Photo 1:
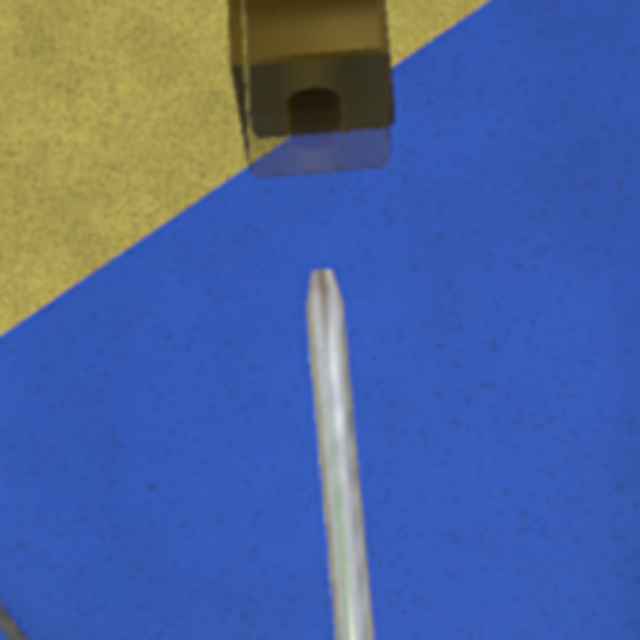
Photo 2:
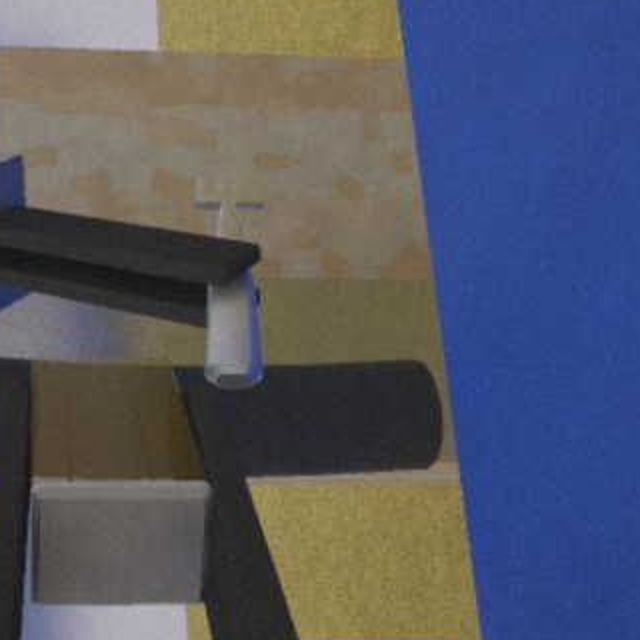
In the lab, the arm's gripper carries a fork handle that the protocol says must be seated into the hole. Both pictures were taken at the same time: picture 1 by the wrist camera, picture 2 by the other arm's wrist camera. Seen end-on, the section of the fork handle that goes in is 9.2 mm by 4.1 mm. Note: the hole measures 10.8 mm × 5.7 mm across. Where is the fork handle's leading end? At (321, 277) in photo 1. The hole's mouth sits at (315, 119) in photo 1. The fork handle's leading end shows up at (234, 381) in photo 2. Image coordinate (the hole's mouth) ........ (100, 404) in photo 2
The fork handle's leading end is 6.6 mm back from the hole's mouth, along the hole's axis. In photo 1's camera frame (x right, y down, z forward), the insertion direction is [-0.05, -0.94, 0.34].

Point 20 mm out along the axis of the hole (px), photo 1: (326, 296)
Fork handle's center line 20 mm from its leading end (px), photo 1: (337, 449)
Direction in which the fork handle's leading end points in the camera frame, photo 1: [-0.08, -0.98, 0.18]
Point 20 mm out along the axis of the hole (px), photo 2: (92, 352)
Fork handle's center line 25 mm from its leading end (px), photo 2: (232, 327)
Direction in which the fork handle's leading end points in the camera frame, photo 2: [-0.14, 0.24, -0.96]
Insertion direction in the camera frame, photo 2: [0.04, 0.26, -0.96]
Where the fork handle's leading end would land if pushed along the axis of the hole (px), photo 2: (242, 399)
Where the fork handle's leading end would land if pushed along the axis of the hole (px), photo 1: (318, 227)
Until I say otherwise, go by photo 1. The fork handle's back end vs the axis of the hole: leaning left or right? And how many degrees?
1° right
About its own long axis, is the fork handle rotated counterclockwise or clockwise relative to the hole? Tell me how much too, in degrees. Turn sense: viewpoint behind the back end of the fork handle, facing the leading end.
4° clockwise
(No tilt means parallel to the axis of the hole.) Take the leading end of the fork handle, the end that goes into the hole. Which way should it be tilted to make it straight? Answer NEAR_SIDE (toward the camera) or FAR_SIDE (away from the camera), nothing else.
FAR_SIDE
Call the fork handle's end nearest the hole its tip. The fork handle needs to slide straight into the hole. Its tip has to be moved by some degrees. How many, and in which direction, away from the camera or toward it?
10 degrees, away from the camera.
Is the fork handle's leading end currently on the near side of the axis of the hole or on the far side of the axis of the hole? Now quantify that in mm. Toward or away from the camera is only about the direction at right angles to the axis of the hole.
21 mm to the far side
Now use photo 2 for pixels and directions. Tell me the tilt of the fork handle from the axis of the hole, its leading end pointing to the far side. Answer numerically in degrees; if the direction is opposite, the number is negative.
-4
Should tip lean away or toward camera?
away
